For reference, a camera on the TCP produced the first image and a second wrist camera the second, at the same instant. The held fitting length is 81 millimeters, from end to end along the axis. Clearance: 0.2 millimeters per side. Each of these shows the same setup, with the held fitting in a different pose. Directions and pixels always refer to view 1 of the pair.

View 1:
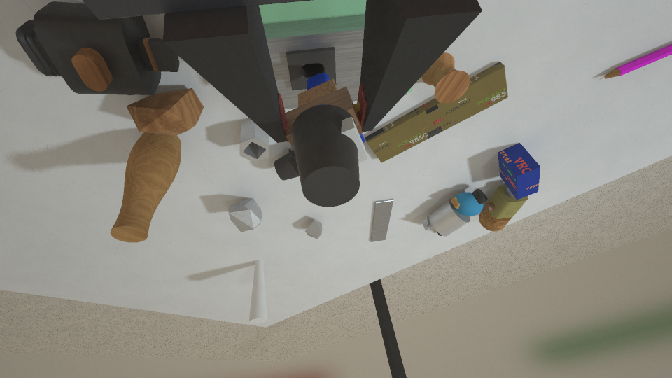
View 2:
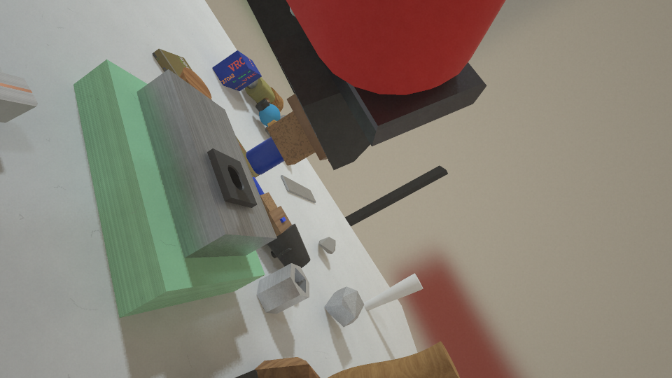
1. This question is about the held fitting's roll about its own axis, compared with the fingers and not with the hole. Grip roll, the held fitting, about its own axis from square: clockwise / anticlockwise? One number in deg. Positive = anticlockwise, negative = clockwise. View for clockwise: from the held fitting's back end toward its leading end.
20
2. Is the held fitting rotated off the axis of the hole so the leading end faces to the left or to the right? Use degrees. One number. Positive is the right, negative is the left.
2
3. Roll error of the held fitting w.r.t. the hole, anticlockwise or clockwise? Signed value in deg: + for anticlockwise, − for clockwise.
20
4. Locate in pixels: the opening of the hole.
[312, 71]
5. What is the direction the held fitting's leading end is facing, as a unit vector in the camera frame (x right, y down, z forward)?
[-0.10, -0.71, 0.69]
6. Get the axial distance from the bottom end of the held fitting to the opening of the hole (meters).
0.0109 m

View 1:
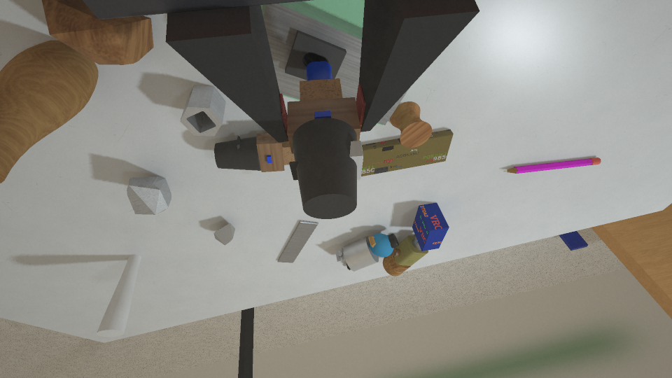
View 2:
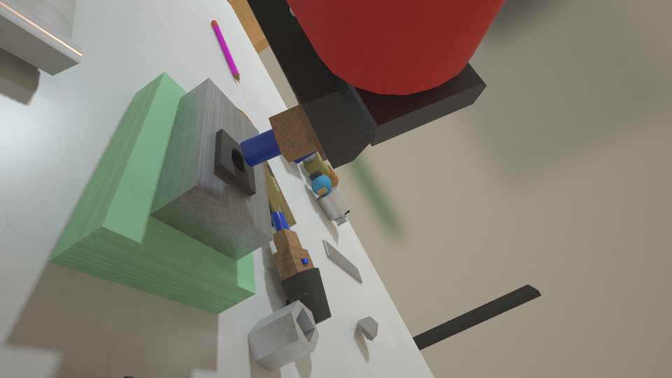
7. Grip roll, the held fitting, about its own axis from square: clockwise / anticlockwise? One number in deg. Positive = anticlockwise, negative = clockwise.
0
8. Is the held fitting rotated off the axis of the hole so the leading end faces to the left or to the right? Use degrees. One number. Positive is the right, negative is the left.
6
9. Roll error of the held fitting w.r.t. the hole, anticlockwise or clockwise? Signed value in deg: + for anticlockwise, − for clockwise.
26
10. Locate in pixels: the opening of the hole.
[315, 62]
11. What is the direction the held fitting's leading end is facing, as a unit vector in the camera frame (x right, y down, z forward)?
[-0.08, -0.85, 0.52]
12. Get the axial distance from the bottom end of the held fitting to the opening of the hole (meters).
0.0035 m

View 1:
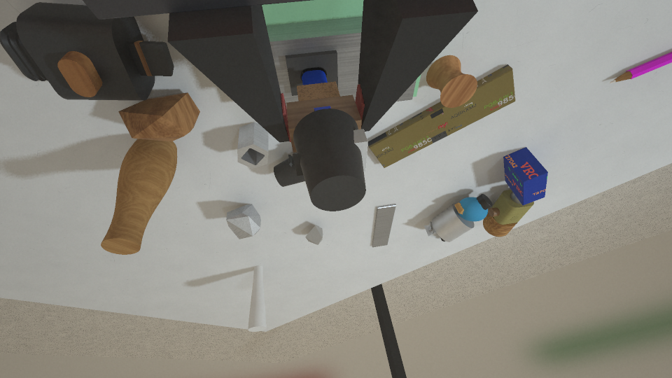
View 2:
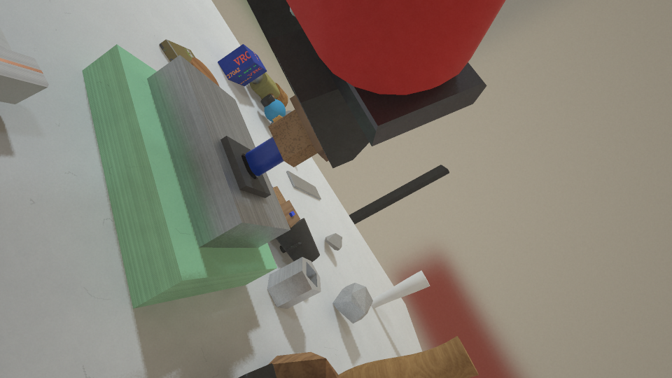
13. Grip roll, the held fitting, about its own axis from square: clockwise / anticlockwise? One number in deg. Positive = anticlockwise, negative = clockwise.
0
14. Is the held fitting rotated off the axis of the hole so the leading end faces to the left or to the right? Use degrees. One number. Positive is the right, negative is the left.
0
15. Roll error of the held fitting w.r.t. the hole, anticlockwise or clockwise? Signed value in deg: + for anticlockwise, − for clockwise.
0
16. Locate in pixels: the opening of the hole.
[313, 75]
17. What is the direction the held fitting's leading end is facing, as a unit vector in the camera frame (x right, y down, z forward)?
[-0.16, -0.76, 0.63]
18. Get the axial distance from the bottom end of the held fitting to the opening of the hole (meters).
0.0014 m

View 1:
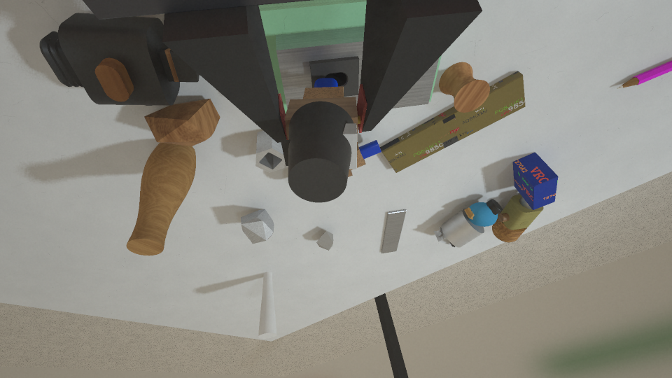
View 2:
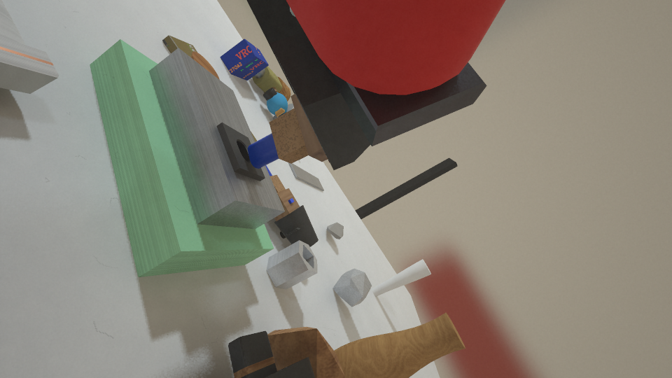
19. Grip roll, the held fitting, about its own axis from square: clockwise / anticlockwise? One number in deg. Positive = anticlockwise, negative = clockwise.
0
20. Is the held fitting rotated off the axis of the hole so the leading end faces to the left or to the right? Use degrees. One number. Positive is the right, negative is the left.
8
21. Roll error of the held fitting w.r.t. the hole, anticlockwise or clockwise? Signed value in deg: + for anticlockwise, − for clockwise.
0
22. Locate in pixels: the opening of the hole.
[335, 80]
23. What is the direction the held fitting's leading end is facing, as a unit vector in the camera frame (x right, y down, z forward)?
[0.01, -0.68, 0.74]
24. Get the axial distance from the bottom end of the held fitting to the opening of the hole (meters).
0.0033 m
